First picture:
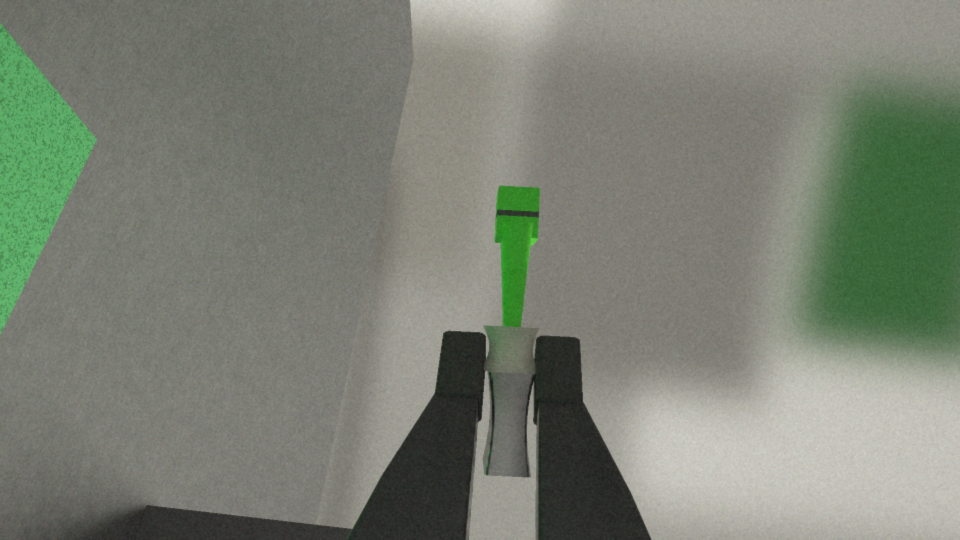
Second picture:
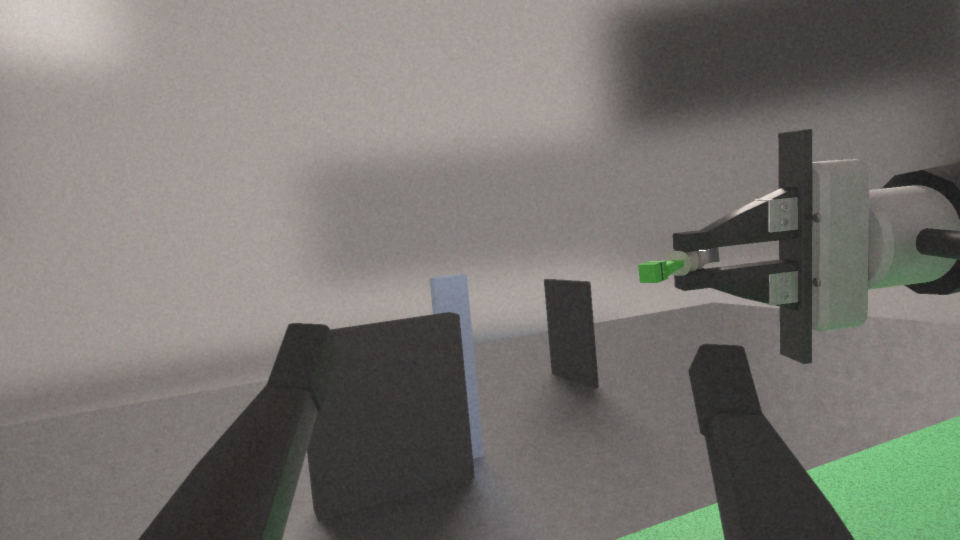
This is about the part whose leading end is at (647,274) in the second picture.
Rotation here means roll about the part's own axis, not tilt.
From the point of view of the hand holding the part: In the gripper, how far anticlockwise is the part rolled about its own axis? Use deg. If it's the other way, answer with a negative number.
-4.1
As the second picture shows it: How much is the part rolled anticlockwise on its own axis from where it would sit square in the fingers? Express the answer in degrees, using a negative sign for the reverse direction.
4.1
